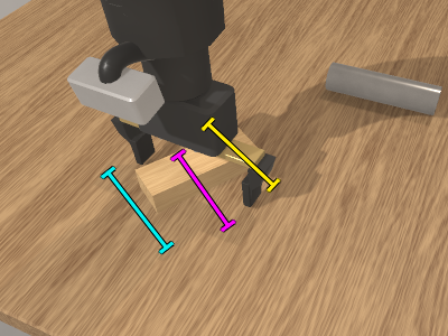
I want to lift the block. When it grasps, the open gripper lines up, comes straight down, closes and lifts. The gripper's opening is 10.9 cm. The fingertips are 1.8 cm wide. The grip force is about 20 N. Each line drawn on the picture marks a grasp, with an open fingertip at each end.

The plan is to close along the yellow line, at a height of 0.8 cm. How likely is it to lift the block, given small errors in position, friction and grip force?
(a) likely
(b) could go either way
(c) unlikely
a
